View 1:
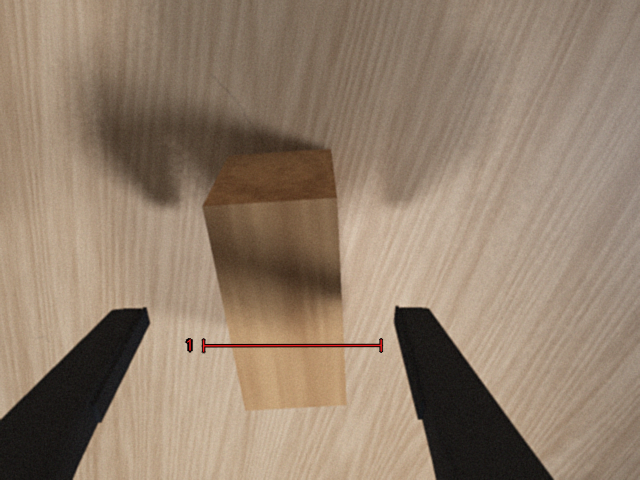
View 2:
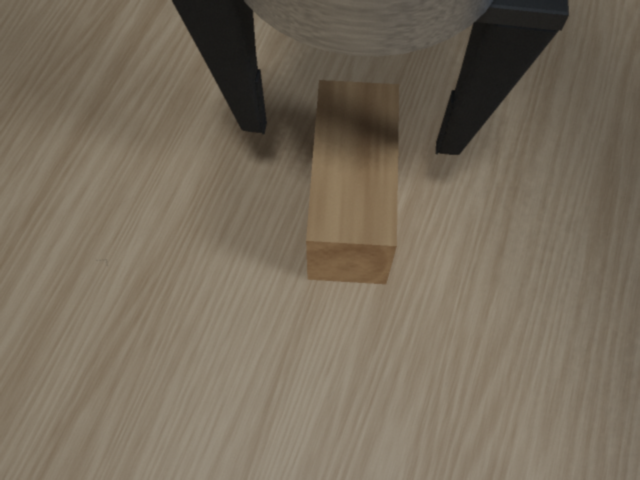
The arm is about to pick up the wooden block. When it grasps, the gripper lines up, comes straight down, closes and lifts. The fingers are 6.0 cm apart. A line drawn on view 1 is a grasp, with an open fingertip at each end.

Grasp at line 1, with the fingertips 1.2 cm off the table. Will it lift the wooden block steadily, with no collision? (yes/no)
yes
